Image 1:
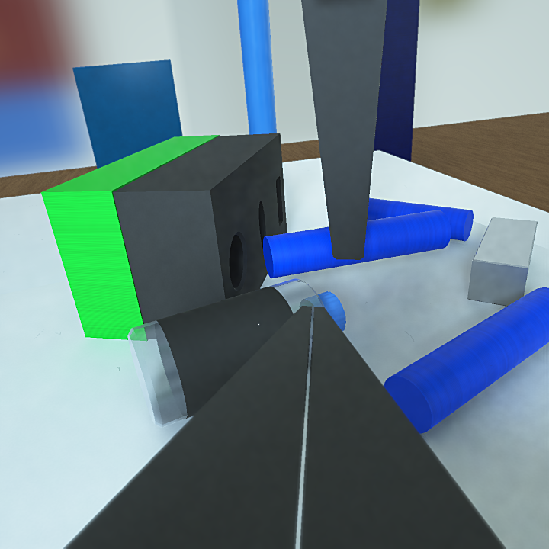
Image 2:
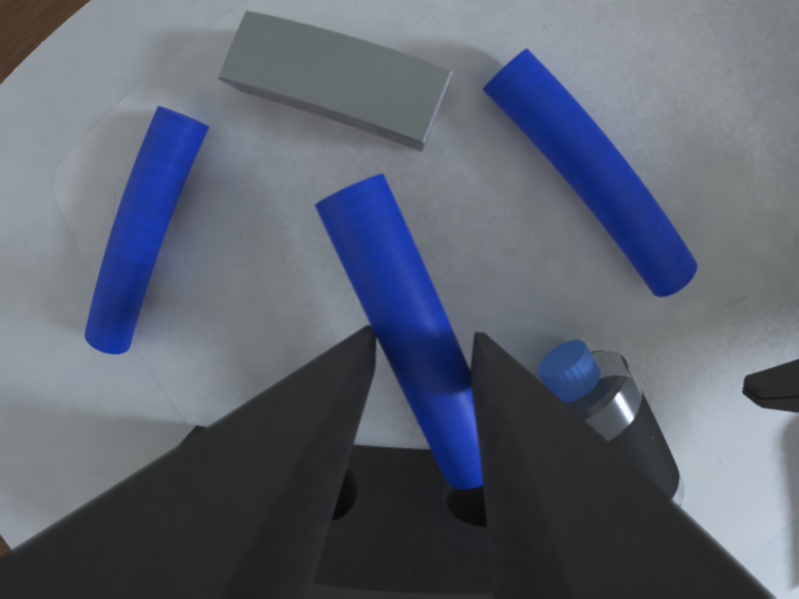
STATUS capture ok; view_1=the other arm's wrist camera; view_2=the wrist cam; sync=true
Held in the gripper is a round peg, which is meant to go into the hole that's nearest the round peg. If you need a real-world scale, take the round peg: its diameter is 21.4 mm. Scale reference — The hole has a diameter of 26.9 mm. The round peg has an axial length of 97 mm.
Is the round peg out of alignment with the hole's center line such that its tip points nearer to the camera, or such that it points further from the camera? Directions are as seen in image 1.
Nearer

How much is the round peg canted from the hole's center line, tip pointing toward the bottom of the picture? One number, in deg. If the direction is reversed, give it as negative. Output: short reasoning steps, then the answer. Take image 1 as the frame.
Tip at [268, 257]
50 mm back along its center line: [359, 242]
If it were straight, that would be at [369, 259]
The difference has a component of 17.6 px toward the top of the picture
At about 1.99 px/mm, that's 17.6 / 1.99 = 8.8 mm
Its back end leans asin(8.8 / 50) = 10° that way, so its tip points toward the bottom of the picture
=> 10

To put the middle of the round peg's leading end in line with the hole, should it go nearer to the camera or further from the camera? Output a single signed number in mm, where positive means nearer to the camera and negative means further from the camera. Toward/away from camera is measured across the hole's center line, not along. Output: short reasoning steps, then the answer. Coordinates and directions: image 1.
Image 1: tip at [268, 257], hole at [238, 261]
Image 2: tip at [475, 467], hole at [484, 499]
Let g be the gap along the axis, d the offset away from image 1's camera, and s the offset downward in image 1
s ≈ -2.2 mm
In image 1 it looks 14.7 mm out along the axis: 0.95 g + 0.3 d = 14.7
In image 2 it looks -4.9 mm across the axis (right is positive): -0.98 d + 0.18 s = -4.9
Solving: g = 14.0 mm, d = 4.6 mm
=> 4.6

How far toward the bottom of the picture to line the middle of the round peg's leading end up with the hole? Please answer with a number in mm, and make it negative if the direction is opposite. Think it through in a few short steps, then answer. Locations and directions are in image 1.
Tip at [268, 257], hole at [238, 261]
Gap along the axis ≈ 13.9 mm
Pushed straight in, it lands at [241, 257]
Its miss has a component of 4.3 px toward the top of the picture
Scale that way ≈ 1.97 px/mm
Offset = 4.3 / 1.97 = 2.2 mm
=> 2.2
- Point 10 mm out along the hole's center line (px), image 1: [258, 261]
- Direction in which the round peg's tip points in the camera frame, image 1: [-0.97, 0.17, -0.20]
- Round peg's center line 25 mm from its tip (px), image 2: [448, 407]
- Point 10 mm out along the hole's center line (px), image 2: [488, 476]
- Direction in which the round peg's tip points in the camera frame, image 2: [0.41, 0.89, 0.17]
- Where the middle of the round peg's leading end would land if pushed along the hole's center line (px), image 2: [470, 499]
